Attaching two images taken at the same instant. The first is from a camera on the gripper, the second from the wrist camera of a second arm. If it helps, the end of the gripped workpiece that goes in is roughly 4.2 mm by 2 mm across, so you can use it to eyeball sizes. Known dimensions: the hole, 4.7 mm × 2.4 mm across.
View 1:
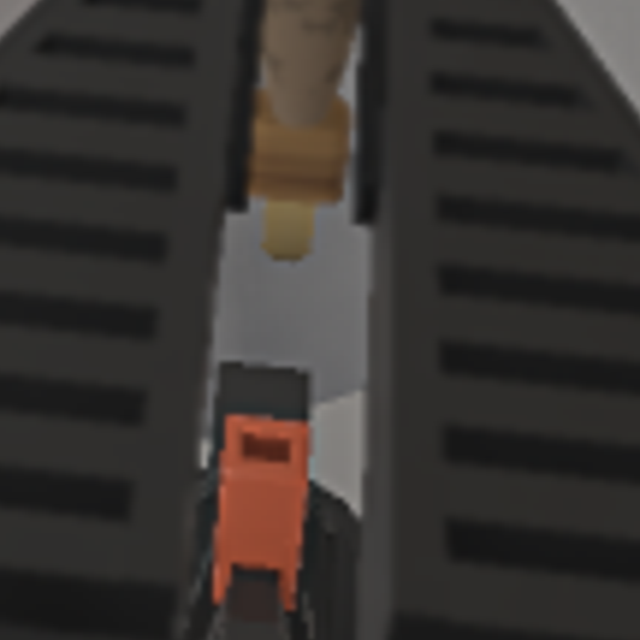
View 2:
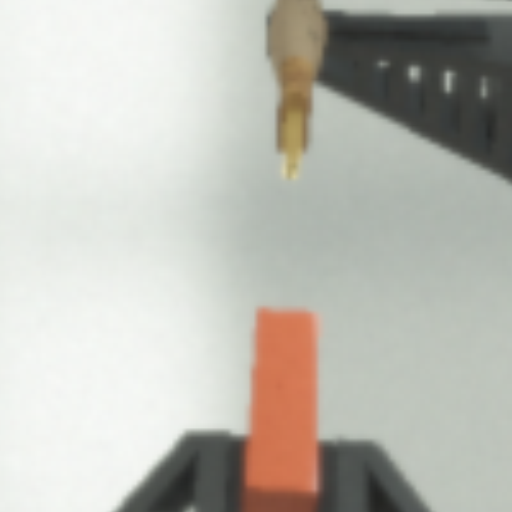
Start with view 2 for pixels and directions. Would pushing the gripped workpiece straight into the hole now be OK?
Yes. It's lined up and straight, so slide it straight in.
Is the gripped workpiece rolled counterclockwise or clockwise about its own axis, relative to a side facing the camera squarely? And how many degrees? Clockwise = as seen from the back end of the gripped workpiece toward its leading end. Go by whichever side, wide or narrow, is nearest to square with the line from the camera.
Hard to tell from this view: probably between 7° clockwise and 28° counterclockwise. I'd look again from closer, or from another side.
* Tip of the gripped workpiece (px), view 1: (285, 256)
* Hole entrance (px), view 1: (267, 446)
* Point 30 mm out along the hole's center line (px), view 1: (285, 255)
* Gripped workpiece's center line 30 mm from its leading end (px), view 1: (307, 20)
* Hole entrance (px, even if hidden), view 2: (285, 340)
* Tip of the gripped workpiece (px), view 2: (291, 171)
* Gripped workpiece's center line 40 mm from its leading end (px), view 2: (297, 9)
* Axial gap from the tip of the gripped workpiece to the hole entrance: 29.8 mm
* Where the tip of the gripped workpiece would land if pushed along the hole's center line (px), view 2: (285, 340)
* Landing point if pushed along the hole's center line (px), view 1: (267, 446)
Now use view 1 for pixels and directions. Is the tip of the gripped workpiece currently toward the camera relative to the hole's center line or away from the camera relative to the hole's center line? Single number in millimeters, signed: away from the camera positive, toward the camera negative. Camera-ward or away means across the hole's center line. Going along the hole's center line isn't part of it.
0.0
